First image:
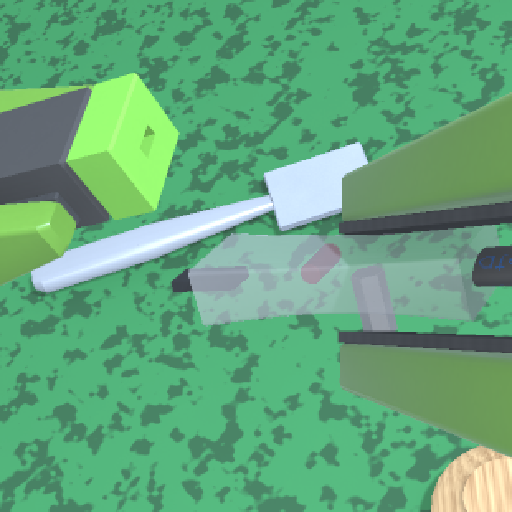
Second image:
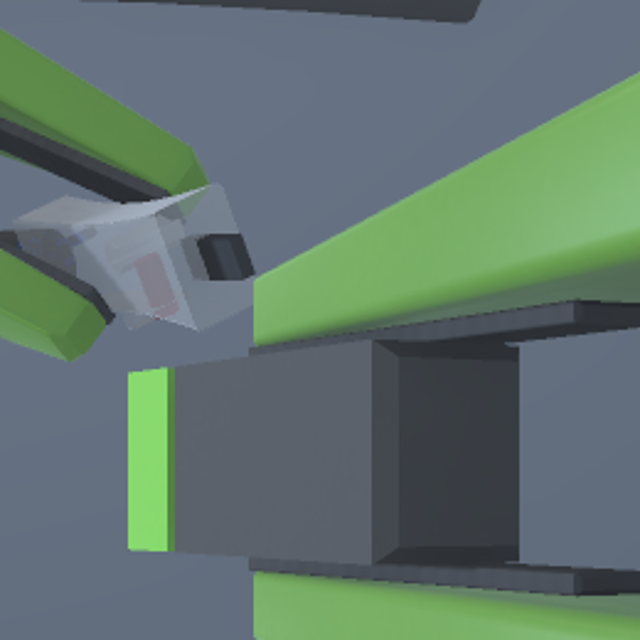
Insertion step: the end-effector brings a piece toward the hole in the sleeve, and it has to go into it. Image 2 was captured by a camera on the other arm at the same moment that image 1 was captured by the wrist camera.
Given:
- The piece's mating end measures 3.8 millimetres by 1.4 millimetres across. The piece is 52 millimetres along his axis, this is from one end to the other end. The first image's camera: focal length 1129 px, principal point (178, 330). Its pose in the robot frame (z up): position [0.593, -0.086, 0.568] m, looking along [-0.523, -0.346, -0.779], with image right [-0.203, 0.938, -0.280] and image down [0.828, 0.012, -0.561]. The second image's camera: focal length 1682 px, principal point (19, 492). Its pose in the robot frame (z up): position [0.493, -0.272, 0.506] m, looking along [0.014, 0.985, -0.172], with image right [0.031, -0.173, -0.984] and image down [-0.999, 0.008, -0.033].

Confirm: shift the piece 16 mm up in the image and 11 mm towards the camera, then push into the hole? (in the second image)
Not yet. That move goes the wrong way. Tilt the piece's rear end 7° down in the image and 2° towards the camera, pivoting on its tip. Turn it 27° counterclockwise, as seen from its rear end. Shift the piece 16 mm down in the image and 11 mm towards the camera. Then push it straight in.

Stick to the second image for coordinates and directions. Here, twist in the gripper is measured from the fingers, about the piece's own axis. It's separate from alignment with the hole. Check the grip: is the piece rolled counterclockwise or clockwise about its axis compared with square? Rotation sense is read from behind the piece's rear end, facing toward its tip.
counterclockwise
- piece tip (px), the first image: (179, 280)
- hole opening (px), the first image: (147, 141)
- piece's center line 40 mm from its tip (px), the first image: (500, 266)
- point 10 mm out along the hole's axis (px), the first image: (214, 123)
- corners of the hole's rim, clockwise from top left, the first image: (147, 124), (155, 134), (147, 158), (139, 148)
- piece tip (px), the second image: (242, 257)
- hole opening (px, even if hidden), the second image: (189, 461)
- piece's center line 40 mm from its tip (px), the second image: (52, 257)
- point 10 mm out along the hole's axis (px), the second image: (130, 463)
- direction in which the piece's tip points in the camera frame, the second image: [0.39, 0.13, -0.91]
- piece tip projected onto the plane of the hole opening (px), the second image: (273, 249)
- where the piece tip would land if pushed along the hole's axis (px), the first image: (147, 286)

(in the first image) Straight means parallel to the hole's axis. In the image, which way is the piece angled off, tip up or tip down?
Tip up
